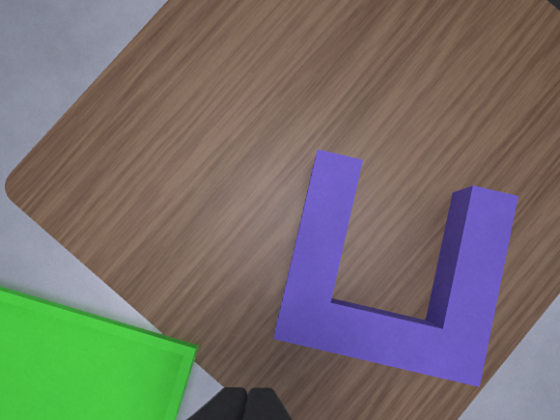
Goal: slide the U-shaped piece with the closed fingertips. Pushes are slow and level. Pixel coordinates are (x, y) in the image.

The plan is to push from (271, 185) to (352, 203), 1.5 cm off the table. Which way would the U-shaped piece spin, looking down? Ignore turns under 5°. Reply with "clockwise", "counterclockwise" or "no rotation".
clockwise
